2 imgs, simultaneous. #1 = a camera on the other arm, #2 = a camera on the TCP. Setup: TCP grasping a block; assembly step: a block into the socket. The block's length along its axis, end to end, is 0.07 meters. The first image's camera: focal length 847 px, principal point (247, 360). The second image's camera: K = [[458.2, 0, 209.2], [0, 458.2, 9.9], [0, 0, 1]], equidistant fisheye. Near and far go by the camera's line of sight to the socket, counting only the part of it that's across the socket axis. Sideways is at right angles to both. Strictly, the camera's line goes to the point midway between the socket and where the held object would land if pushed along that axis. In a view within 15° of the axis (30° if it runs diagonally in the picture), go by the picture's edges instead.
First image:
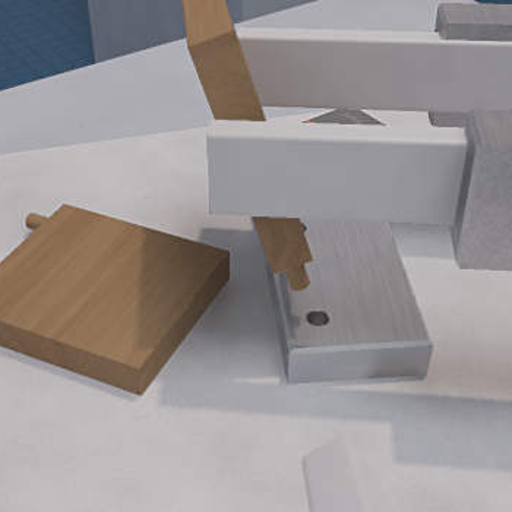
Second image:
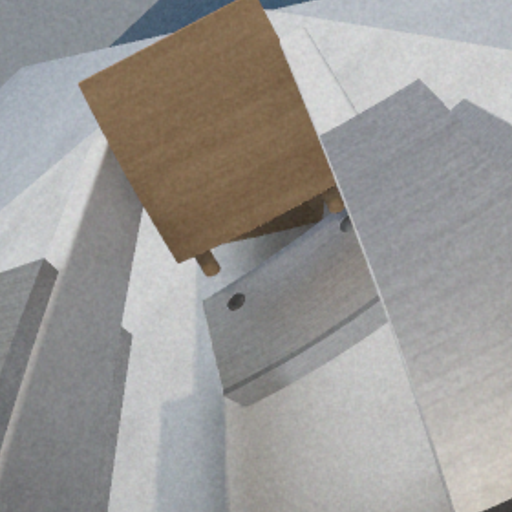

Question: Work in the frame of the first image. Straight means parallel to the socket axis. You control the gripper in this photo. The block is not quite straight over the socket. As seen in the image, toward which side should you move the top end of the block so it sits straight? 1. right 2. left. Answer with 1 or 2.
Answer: 1
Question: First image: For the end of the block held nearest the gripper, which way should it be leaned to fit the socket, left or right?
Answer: right
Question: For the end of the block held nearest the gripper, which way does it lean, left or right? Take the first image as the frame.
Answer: left
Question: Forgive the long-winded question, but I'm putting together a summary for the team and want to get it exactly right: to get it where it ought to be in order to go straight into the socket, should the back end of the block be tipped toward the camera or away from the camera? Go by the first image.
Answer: Toward
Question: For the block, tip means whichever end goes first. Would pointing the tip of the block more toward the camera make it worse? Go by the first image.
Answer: Yes
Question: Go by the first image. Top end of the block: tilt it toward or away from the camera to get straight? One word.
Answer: toward
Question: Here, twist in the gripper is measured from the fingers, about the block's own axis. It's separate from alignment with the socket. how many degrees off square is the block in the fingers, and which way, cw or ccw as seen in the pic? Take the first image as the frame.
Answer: 11° ccw
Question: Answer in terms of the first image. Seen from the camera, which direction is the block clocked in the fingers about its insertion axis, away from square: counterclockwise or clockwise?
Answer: counterclockwise
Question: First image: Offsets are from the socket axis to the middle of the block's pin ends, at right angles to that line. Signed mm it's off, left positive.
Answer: 4.8 mm
